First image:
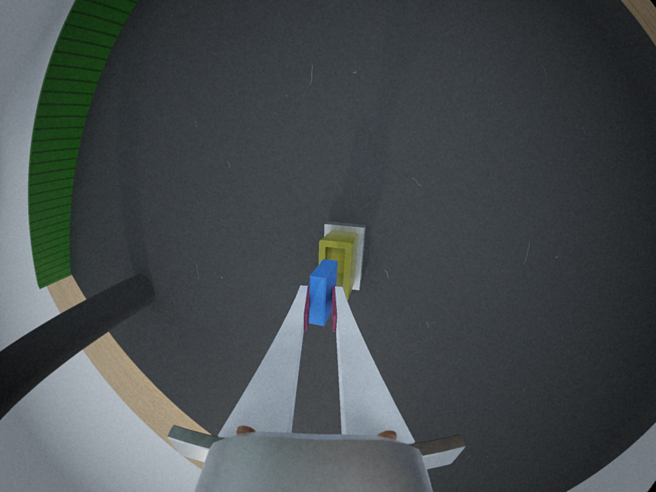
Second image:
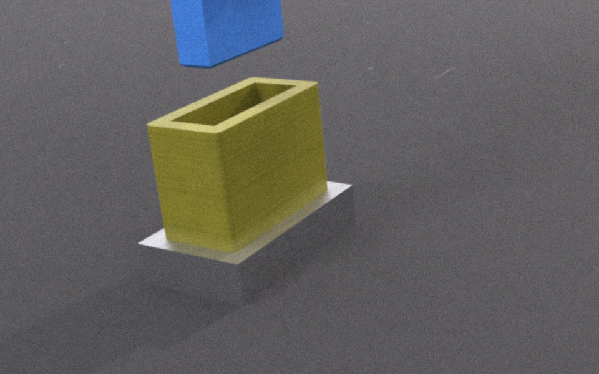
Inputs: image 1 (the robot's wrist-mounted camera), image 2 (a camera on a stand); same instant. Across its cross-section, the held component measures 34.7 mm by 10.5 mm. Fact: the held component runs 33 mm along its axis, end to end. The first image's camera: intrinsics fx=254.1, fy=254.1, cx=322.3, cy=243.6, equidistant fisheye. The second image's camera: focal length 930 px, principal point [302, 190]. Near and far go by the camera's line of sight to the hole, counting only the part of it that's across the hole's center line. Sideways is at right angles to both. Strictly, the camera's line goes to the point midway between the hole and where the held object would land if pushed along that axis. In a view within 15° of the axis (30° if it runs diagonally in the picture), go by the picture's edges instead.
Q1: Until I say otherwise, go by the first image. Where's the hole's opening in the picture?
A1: [333, 271]

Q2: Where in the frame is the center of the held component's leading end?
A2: [329, 281]

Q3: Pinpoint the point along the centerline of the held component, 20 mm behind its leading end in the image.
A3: [322, 293]

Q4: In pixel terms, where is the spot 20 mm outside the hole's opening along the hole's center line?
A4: [327, 282]

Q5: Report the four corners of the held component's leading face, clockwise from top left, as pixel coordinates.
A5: [324, 260], [336, 261], [334, 301], [323, 299]

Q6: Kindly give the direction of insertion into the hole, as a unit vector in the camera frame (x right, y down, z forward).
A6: [0.27, -0.27, 0.93]

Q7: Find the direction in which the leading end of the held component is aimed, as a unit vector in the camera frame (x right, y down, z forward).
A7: [0.27, -0.27, 0.93]

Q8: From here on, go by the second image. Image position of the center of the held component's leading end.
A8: [234, 53]

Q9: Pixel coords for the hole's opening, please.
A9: [236, 102]

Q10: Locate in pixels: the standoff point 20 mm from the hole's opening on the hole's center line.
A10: [227, 33]

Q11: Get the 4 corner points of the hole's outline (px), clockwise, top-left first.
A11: [170, 121], [254, 82], [296, 85], [214, 125]

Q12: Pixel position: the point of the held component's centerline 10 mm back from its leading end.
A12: [230, 17]

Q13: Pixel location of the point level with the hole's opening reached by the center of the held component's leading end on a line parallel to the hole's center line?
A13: [240, 100]

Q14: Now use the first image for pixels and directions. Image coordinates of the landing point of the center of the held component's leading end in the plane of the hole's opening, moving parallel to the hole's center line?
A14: [334, 274]

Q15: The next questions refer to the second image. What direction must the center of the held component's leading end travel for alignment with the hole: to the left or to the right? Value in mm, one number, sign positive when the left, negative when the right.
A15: 1

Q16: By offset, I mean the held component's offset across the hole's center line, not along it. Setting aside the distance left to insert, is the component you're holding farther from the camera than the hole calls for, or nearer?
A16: Farther

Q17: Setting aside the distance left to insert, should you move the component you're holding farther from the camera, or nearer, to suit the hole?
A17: Nearer
